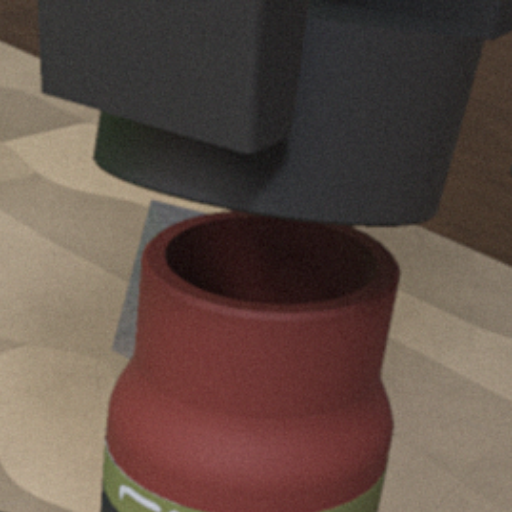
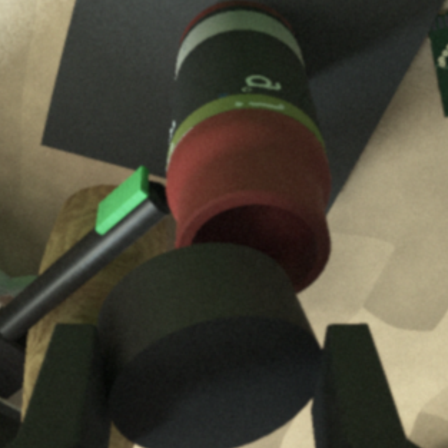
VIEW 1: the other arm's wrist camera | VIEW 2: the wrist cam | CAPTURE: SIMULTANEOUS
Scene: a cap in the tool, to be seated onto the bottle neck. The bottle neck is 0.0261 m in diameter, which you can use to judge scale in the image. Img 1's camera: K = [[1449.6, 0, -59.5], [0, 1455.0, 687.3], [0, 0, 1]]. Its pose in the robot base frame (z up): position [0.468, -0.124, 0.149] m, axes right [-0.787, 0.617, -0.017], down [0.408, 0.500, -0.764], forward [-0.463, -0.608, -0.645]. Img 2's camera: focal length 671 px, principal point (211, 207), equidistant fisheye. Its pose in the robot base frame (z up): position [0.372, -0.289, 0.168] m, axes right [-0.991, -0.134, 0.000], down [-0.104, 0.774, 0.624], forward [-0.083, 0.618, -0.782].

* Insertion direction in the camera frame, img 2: [0.00, -0.62, 0.78]
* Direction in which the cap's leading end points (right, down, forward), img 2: [-0.23, -0.58, 0.78]

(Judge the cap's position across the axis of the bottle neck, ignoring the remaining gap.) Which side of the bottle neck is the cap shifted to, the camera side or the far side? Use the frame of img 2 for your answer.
The far side, 3 mm.

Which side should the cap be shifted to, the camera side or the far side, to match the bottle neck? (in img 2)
The camera side, 3 mm.
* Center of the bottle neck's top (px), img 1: (269, 257)
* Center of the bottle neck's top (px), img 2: (253, 254)

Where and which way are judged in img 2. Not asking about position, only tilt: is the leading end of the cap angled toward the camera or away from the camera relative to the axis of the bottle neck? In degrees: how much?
1° away

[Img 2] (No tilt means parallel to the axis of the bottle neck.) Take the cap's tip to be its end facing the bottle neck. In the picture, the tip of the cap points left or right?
left
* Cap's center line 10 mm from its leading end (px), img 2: (211, 367)
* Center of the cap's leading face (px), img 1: (261, 185)
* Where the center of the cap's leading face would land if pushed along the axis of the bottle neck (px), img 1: (247, 298)
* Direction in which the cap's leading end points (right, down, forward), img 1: [-0.12, 0.86, 0.49]
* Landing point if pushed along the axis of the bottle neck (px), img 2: (198, 271)
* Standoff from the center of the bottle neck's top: 11 mm
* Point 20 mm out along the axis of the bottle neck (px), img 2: (259, 348)
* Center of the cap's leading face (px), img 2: (196, 320)
